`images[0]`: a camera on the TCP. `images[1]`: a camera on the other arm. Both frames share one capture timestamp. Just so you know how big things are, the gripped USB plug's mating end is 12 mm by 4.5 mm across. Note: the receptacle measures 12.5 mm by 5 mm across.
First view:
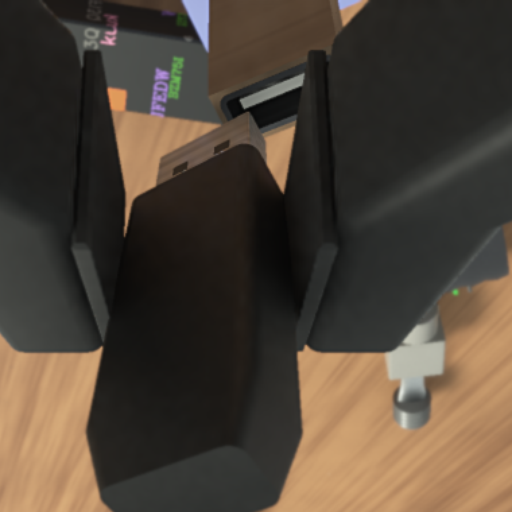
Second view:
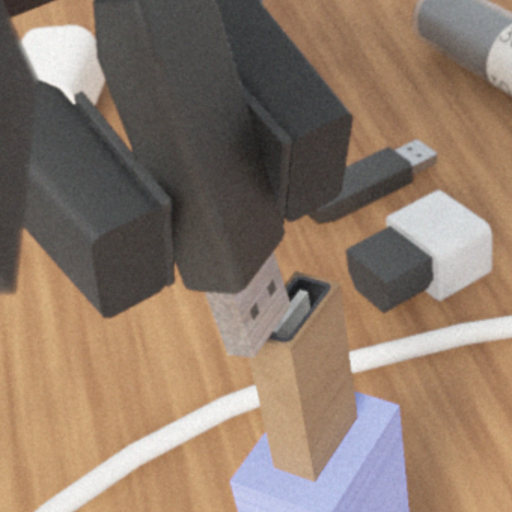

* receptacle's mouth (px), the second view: (292, 308)

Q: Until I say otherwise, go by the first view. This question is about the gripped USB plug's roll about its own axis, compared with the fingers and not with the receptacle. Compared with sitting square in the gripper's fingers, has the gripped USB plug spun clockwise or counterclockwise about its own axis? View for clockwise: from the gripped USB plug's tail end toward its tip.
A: counterclockwise

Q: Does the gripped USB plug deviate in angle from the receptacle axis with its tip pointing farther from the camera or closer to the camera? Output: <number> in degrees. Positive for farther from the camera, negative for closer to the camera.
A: 9

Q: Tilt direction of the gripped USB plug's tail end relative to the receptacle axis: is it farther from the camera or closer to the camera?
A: closer

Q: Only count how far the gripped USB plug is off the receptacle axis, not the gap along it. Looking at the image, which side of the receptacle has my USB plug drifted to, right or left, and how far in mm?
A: Left, 8 mm

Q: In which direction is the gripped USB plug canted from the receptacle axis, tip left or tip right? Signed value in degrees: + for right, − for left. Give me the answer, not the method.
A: 1
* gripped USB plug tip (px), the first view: (212, 149)
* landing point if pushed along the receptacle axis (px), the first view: (212, 130)
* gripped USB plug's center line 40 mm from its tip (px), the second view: (171, 71)
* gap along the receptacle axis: 4 mm
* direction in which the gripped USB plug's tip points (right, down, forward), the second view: [0.22, 0.77, 0.60]
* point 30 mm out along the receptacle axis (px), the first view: (301, 286)
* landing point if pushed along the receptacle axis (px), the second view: (264, 349)
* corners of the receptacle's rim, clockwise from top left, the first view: (224, 101), (328, 58), (342, 96), (241, 135)
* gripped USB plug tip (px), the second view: (260, 330)
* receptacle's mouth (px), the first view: (283, 99)
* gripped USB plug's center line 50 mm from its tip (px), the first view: (189, 484)
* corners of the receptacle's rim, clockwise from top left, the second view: (298, 278), (327, 286), (286, 339), (257, 330)

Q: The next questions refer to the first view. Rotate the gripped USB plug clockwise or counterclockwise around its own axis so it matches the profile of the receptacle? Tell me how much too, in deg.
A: clockwise, 5 degrees

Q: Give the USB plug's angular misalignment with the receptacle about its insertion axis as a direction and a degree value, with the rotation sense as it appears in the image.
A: anticlockwise 5 deg

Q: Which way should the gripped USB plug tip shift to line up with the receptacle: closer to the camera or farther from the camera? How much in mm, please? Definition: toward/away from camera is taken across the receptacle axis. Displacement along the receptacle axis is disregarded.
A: closer, 4 mm

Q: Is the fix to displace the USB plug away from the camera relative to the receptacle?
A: No

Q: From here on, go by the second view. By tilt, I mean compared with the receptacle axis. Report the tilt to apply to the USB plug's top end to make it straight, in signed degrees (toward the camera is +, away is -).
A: +7°
